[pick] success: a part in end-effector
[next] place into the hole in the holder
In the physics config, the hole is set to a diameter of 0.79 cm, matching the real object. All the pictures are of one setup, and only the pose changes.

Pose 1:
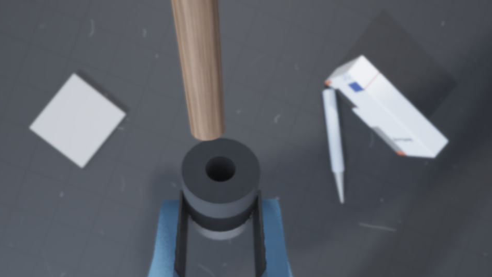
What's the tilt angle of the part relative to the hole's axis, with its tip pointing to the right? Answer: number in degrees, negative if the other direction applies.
3
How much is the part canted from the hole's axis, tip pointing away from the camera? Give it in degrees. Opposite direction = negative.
-11
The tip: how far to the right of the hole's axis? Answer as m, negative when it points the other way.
-0.0027
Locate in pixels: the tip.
(208, 129)
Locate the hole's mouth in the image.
(220, 168)
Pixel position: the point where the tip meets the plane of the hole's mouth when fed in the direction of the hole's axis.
(210, 168)
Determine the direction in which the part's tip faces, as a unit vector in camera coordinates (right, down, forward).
[0.04, 0.73, 0.68]

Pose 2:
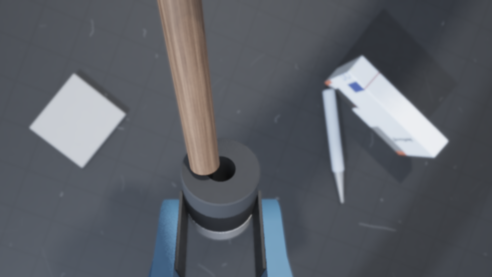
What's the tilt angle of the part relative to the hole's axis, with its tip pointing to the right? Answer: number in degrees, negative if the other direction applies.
4
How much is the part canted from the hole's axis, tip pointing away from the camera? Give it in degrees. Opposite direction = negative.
-12
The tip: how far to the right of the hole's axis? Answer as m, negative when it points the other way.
-0.0040
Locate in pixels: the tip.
(204, 164)
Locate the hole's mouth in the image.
(220, 168)
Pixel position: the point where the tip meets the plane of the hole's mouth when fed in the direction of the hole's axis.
(205, 168)
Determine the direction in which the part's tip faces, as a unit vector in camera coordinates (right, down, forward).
[0.06, 0.74, 0.67]

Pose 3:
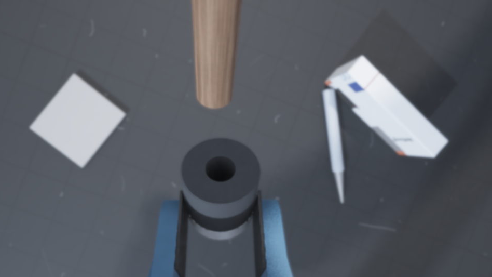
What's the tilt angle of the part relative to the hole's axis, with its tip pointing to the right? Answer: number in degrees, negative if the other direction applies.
-2
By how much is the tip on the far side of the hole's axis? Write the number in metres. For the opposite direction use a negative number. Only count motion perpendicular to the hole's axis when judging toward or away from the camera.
0.0034
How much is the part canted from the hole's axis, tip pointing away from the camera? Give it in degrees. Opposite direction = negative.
5
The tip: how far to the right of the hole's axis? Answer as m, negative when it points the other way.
-0.0012
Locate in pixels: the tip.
(214, 94)
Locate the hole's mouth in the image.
(220, 168)
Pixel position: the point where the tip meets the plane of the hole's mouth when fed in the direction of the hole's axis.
(215, 157)
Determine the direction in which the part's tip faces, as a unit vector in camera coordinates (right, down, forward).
[-0.05, 0.51, 0.86]

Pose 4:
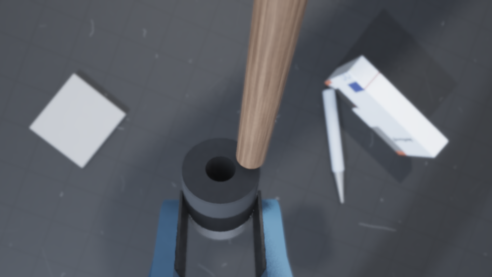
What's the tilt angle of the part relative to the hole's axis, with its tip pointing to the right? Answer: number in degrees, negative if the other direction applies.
-1
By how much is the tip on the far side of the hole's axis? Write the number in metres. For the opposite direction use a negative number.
0.0026
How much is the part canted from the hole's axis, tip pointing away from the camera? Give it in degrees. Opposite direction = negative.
4
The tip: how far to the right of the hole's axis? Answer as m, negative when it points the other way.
0.0075
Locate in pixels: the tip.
(250, 155)
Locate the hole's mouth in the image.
(220, 168)
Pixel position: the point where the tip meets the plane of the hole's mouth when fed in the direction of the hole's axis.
(249, 162)
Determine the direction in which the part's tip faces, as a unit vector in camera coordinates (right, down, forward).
[-0.03, 0.53, 0.85]

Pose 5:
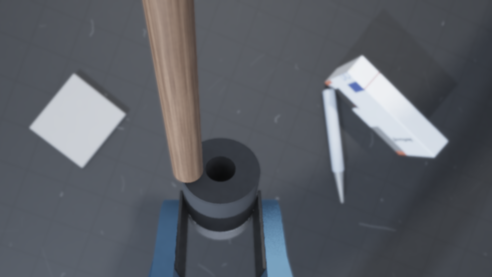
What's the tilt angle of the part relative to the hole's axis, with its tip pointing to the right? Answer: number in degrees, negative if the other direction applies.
-1
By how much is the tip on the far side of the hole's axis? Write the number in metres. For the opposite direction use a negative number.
-0.0009
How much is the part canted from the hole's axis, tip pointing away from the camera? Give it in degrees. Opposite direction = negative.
-3
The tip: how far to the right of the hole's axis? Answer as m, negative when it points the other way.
-0.0082
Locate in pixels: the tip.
(188, 170)
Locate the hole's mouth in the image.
(220, 168)
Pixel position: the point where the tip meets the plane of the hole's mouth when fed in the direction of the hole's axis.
(188, 174)
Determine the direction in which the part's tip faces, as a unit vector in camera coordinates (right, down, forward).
[-0.03, 0.63, 0.78]

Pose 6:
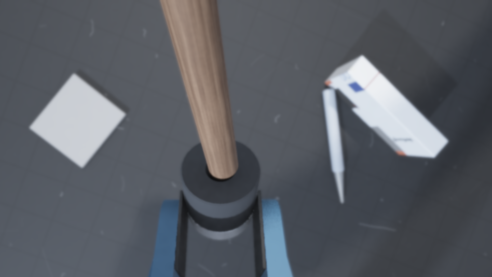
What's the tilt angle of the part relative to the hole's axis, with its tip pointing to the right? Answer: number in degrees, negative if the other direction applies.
6
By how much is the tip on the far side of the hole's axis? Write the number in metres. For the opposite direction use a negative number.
-0.0011
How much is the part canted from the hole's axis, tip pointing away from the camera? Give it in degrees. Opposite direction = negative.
3
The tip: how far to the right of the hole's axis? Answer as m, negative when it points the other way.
0.0007
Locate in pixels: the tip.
(223, 165)
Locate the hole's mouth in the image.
(220, 168)
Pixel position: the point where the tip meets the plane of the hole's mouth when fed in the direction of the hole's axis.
(223, 172)
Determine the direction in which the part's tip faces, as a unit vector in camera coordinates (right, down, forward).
[0.10, 0.55, 0.83]
